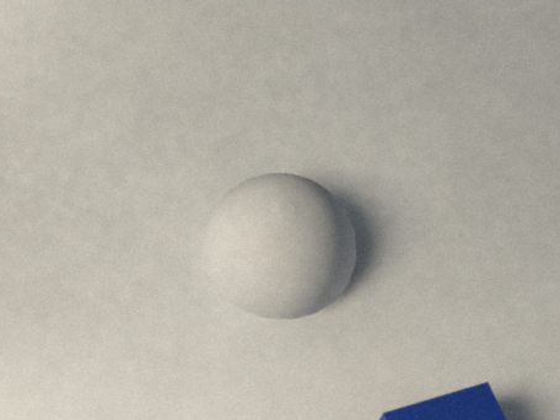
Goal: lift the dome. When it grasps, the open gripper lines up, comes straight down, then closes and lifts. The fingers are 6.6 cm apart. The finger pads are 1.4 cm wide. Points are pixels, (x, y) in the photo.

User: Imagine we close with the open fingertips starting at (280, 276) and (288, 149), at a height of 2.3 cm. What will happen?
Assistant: A finger hits the dome on the way in.
